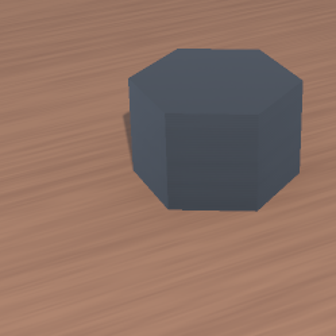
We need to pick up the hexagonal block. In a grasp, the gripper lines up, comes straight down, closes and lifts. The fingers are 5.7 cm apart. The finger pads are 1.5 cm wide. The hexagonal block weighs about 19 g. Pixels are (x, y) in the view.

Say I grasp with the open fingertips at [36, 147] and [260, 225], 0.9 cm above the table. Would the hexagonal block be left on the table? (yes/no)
yes
